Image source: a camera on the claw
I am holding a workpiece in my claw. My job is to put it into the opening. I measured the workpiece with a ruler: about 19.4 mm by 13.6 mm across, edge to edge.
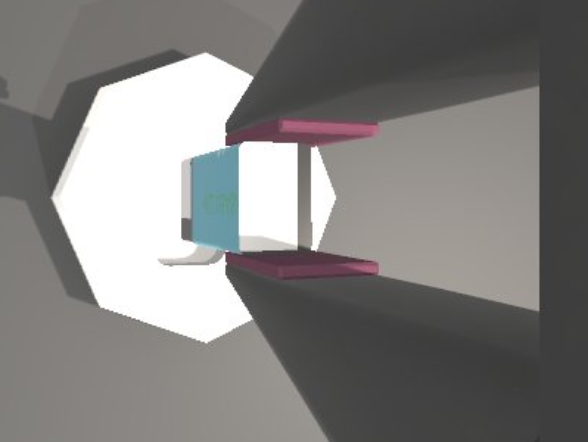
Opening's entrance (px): x=190, y=217
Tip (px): x=209, y=200
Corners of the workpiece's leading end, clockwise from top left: x=180, y=158, x=236, y=160, x=236, y=240, x=181, y=242
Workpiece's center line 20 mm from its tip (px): x=235, y=199
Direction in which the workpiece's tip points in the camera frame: [-0.38, 0.01, 0.93]
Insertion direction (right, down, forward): [-0.37, 0.00, 0.93]
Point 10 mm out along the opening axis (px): x=199, y=218
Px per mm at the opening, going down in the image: 3.6
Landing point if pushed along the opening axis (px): x=181, y=200
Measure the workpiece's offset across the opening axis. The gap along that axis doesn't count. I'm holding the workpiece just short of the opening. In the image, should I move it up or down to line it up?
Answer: down
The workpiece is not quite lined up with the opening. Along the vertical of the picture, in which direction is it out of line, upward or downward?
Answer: Upward
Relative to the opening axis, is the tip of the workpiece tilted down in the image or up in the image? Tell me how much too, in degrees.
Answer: 0°
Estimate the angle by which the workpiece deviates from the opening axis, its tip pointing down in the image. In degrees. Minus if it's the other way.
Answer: 0
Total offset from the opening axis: 5 mm
